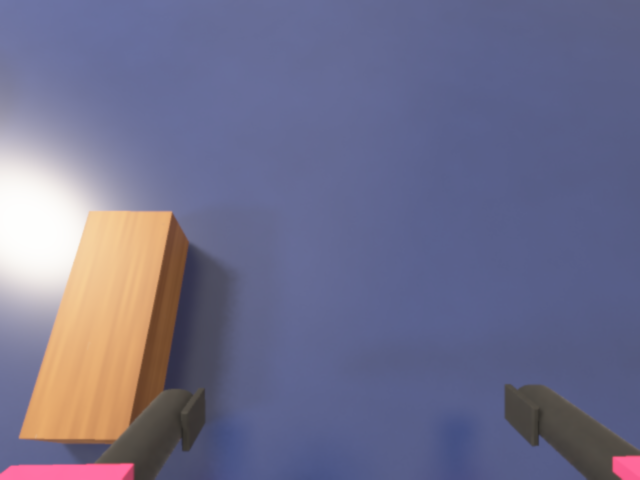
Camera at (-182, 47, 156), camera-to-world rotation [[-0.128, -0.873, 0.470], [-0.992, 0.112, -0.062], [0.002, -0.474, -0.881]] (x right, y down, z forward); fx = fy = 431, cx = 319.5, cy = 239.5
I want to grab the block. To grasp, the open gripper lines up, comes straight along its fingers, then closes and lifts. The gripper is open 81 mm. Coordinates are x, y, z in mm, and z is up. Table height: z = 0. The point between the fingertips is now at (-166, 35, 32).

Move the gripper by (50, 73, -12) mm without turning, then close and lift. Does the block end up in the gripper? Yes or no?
Yes
